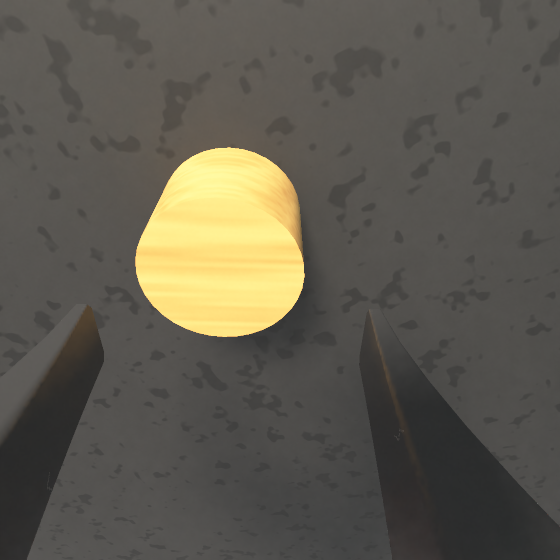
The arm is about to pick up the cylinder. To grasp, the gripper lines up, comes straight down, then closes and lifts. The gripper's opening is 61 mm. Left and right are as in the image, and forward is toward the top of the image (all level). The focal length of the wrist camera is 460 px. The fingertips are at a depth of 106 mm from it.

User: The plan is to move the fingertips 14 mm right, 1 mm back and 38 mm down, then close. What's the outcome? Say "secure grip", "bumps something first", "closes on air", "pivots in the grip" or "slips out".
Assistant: bumps something first
